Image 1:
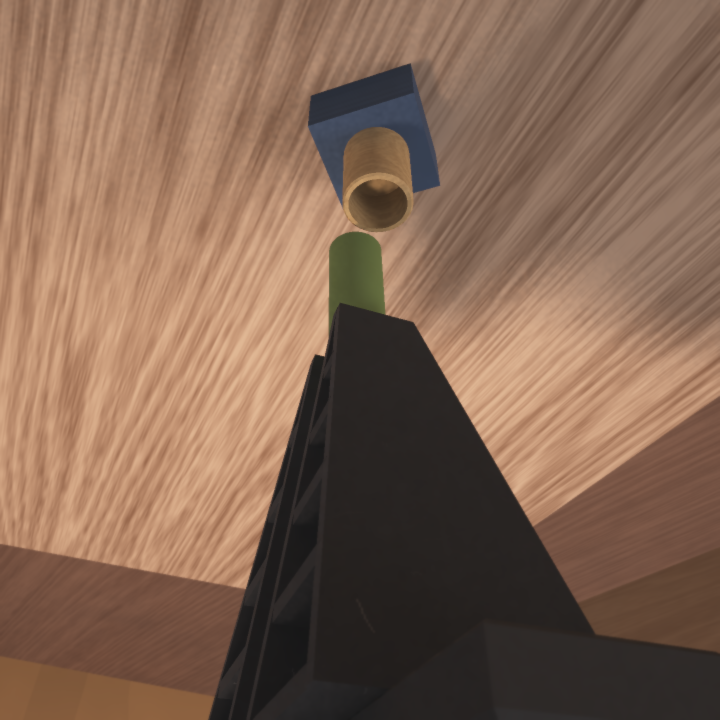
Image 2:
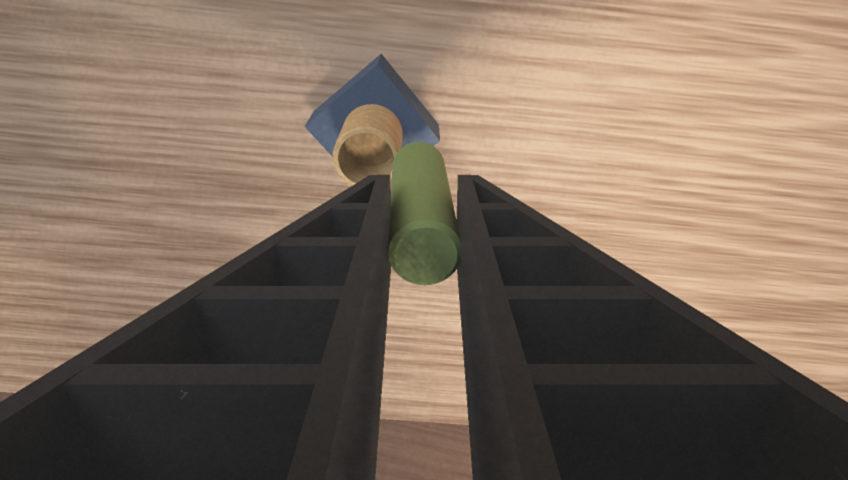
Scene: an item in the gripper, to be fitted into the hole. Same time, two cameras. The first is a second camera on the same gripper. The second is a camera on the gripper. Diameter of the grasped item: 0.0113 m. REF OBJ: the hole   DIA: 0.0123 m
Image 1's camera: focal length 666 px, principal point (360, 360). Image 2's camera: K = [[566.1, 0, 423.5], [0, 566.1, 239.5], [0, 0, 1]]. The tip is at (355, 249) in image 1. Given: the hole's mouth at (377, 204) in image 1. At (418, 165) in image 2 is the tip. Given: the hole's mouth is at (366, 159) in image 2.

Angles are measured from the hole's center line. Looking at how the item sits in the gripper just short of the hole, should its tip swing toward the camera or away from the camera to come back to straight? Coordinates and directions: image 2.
Its tip should swing 3° toward the camera.

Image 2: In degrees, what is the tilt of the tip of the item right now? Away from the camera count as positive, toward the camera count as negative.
+3°
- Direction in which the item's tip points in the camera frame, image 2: [-0.03, -0.45, 0.89]
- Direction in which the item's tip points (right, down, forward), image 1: [-0.02, -0.78, 0.63]
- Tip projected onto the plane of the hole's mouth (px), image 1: (355, 244)

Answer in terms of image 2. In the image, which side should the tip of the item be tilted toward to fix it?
Right
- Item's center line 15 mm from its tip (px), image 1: (356, 298)
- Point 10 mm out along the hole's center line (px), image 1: (378, 234)
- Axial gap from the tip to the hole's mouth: 1.4 mm
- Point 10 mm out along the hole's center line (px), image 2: (361, 177)
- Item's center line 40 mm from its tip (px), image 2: (425, 251)
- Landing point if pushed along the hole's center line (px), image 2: (418, 163)

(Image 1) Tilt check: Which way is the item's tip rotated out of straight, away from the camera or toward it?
The tip is rotated 3° toward the camera.

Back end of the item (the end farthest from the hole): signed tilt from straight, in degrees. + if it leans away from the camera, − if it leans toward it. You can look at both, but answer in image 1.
3°
